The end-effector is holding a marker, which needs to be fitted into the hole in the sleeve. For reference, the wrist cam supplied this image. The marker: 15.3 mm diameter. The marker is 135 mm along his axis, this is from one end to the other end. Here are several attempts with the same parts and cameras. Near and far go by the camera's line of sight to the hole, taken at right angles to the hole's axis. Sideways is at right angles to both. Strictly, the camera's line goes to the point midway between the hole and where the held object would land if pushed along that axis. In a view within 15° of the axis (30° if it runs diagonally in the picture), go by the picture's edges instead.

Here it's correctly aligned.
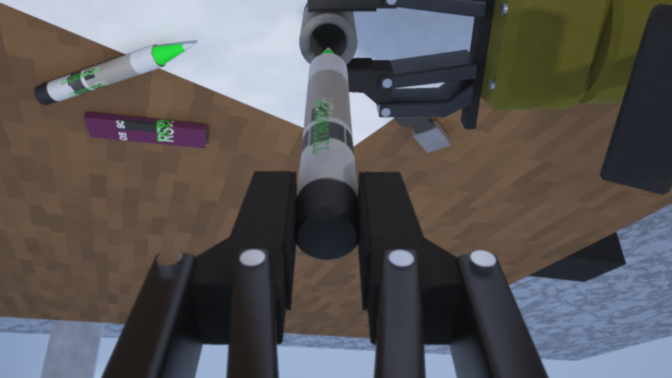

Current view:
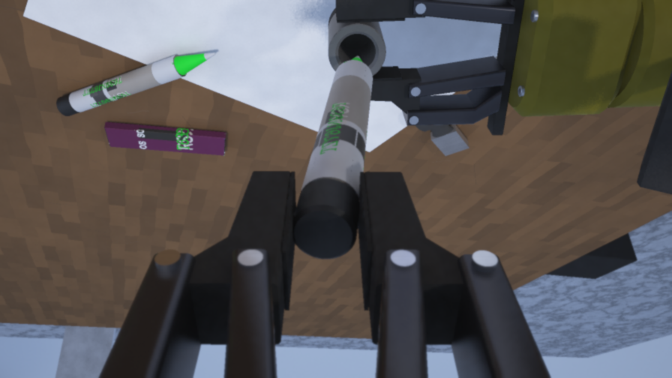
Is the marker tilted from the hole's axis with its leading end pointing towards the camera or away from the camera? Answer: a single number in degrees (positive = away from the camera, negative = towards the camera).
3
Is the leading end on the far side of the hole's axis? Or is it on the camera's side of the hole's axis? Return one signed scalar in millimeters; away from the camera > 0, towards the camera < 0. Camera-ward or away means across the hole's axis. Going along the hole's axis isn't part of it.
-0.6
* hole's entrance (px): (357, 53)
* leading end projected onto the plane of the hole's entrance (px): (356, 52)
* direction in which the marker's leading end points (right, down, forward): [0.09, -0.51, 0.85]

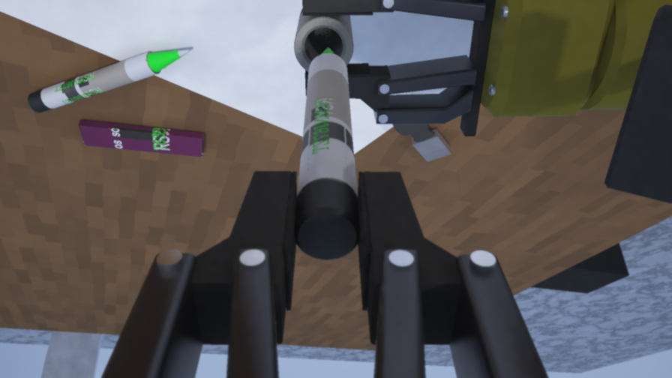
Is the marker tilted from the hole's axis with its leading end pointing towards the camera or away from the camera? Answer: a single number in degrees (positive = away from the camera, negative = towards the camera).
-1
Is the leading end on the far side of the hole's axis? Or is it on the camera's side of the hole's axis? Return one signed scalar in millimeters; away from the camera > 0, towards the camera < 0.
0.2
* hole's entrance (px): (323, 47)
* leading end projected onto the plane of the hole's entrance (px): (328, 48)
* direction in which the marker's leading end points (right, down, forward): [-0.01, -0.54, 0.84]

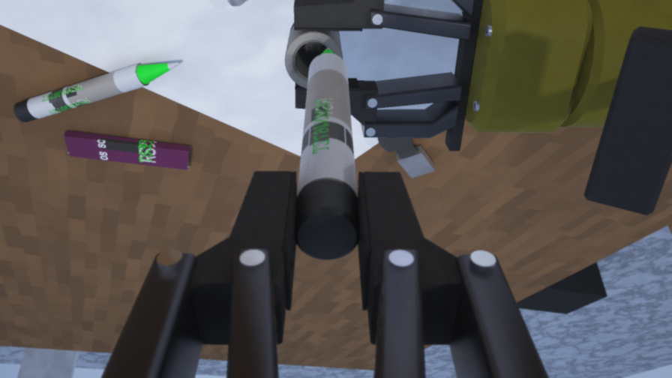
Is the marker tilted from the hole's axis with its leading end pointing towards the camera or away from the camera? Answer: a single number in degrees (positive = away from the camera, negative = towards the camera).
-3
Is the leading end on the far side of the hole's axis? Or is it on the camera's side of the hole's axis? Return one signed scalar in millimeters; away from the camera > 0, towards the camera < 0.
-6.8
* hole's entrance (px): (313, 61)
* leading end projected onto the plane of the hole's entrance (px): (328, 46)
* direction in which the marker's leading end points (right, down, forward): [-0.01, -0.54, 0.84]

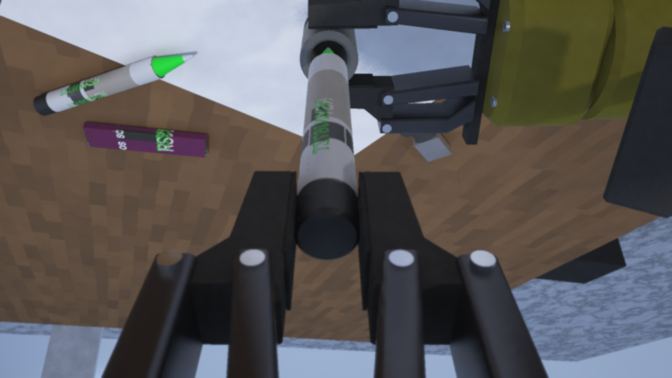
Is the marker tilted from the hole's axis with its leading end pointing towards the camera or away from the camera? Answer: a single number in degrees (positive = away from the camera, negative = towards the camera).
0
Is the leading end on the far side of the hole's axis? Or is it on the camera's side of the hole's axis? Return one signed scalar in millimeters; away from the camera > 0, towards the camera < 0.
-6.0
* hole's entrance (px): (328, 60)
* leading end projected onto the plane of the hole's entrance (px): (328, 47)
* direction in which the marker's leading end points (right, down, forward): [-0.01, -0.54, 0.84]

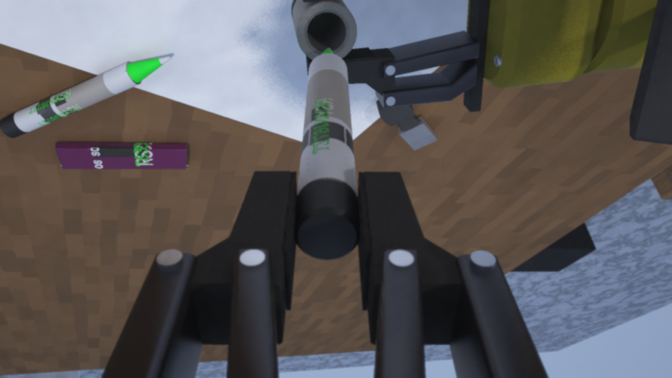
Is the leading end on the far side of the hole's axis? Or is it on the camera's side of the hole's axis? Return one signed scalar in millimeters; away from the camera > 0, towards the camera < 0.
6.6
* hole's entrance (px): (327, 33)
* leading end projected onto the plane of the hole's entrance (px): (328, 49)
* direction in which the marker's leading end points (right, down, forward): [-0.01, -0.54, 0.84]

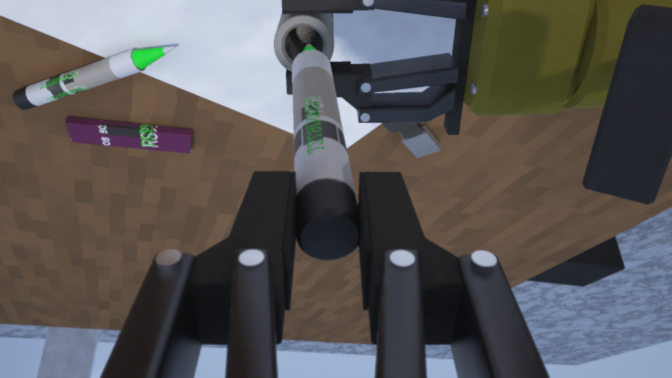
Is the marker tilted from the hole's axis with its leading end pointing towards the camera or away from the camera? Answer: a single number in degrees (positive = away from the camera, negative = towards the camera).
-1
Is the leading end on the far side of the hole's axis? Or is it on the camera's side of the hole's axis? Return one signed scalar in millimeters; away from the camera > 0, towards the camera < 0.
-0.8
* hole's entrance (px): (303, 46)
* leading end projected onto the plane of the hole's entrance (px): (308, 45)
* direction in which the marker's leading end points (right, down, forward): [-0.08, -0.55, 0.83]

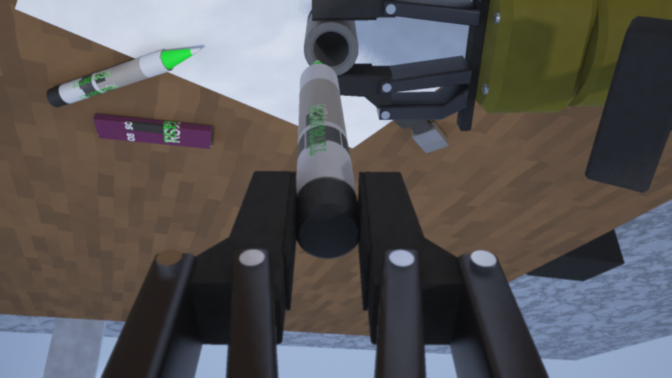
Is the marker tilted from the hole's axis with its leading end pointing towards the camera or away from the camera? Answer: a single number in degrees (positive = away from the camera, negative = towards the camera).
3
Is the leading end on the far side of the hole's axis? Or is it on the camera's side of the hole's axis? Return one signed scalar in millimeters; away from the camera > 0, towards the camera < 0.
-1.4
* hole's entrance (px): (331, 50)
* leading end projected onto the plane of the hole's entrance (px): (318, 46)
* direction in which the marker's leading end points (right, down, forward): [-0.05, -0.50, 0.87]
